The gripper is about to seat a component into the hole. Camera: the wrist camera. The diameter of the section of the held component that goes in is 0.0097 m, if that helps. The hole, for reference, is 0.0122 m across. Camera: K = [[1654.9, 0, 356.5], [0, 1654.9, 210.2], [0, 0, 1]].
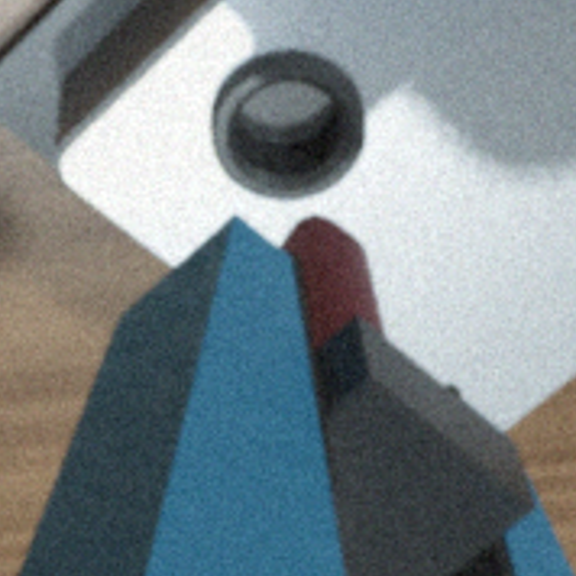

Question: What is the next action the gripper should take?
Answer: It's lined up and straight, so slide it straight in.
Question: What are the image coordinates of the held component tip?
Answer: [314, 236]
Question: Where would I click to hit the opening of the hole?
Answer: [289, 135]
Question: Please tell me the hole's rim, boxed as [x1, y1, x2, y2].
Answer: [236, 86, 342, 181]
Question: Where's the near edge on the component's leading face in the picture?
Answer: [310, 214]
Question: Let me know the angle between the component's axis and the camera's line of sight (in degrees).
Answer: 32
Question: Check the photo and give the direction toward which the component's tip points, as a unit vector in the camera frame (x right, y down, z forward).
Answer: [-0.11, -0.50, 0.86]
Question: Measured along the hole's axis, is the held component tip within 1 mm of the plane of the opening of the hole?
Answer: no
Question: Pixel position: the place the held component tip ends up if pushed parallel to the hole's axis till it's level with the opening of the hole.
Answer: [295, 129]
